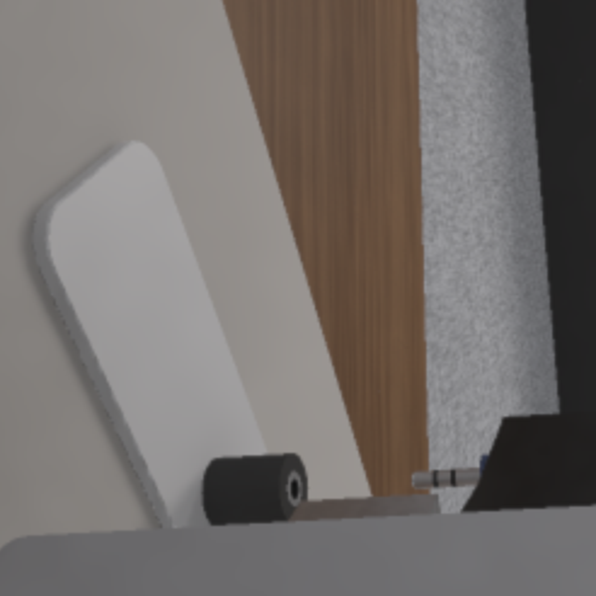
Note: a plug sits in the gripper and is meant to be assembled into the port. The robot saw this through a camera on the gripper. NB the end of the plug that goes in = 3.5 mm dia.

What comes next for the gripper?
It's lined up and straight, so push it straight in.
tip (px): (413, 480)
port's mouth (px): (294, 489)
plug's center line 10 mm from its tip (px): (464, 477)
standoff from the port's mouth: 24 mm
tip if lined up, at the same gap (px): (413, 482)
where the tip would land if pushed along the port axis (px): (294, 487)
